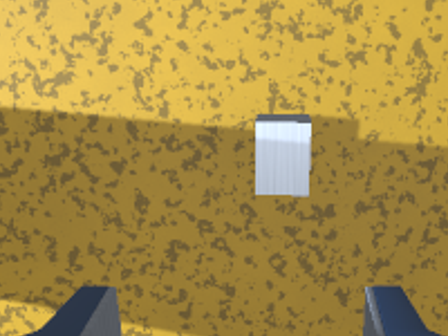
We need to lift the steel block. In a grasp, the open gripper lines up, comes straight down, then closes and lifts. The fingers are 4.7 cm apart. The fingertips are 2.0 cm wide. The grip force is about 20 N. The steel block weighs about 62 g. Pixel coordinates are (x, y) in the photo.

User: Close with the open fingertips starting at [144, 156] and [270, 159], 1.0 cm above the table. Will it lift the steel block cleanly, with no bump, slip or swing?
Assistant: No.
